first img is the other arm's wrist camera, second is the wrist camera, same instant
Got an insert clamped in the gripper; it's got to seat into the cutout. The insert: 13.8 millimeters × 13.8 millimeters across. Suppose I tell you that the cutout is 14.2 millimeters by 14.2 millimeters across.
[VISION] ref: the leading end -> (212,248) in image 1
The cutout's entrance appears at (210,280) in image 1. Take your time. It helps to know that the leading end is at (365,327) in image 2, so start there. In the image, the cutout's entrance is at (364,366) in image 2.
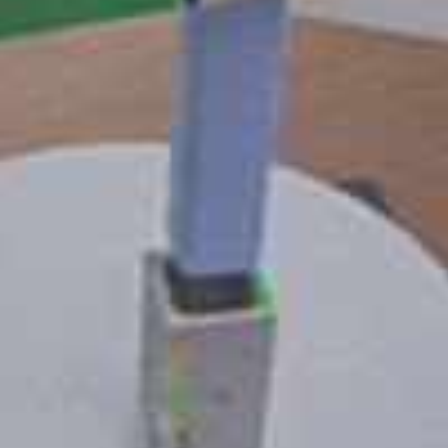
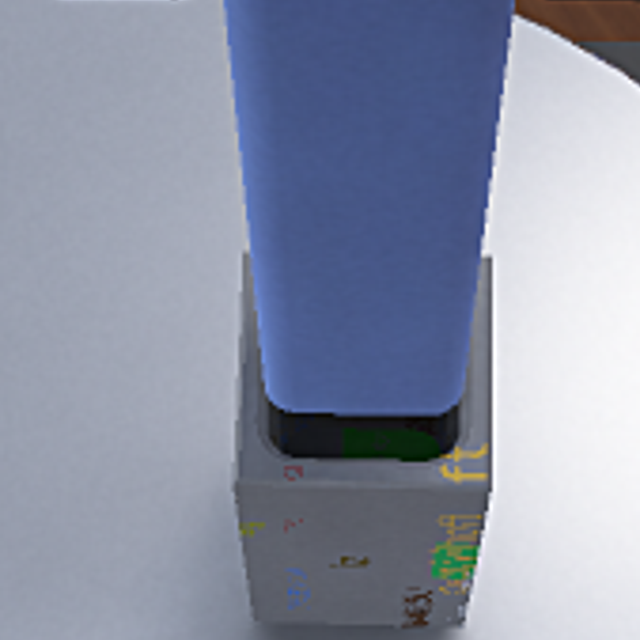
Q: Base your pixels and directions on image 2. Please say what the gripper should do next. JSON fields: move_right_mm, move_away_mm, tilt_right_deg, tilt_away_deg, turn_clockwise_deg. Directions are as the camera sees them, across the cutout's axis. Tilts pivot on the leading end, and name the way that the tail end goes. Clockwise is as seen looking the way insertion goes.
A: {"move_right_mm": 0.0, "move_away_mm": 0.1, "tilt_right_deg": 0, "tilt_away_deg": 0, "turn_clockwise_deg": 0}
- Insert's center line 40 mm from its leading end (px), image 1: (228,51)
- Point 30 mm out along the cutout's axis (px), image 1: (221,141)
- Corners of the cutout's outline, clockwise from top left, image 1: (160,256), (242,247), (262,305), (177,315)
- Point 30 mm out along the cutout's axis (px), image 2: (369,176)
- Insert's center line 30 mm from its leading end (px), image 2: (367,117)
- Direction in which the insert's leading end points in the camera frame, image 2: [0.07, 0.34, 0.94]
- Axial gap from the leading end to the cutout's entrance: 7.3 mm
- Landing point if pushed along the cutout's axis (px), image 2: (364,366)
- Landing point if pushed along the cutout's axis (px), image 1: (210,280)
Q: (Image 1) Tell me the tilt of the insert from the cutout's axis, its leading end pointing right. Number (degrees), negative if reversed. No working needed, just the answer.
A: 0
